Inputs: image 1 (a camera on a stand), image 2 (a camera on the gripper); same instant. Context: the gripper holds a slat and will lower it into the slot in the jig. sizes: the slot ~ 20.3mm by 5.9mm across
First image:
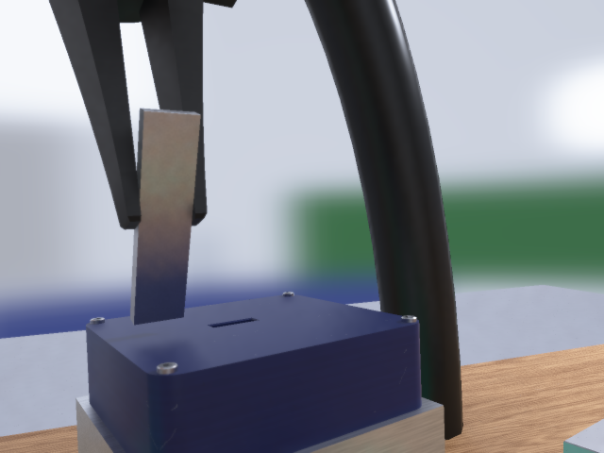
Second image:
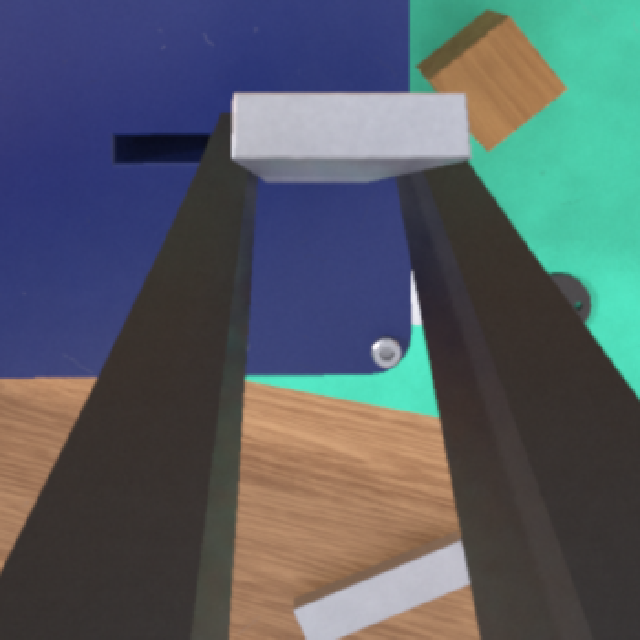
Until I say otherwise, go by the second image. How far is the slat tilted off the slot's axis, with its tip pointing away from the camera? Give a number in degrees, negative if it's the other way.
19
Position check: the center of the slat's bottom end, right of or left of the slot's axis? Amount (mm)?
31.1 mm right
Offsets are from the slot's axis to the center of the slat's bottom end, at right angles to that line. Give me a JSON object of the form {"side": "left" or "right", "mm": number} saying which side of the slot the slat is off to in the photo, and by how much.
{"side": "right", "mm": 31.1}
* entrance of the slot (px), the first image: (233, 322)
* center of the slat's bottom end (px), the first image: (157, 318)
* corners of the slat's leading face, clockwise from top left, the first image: (129, 318), (179, 311), (183, 317), (133, 325)
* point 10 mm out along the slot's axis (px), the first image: (232, 299)
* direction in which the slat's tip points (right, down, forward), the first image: [-0.15, 0.94, 0.31]
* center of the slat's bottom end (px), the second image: (317, 167)
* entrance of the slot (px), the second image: (162, 149)
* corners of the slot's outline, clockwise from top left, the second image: (113, 136), (210, 134), (211, 163), (113, 164)
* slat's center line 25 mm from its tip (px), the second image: (322, 161)
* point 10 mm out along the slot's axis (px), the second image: (151, 164)
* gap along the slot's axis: 6.2 mm
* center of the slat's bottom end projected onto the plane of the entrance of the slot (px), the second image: (316, 158)
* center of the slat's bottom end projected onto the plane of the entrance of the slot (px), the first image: (158, 333)
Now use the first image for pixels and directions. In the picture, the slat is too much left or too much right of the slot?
Too much left
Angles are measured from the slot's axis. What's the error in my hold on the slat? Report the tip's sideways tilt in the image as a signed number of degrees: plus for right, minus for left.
-7°
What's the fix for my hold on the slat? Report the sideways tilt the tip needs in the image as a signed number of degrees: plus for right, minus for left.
7°
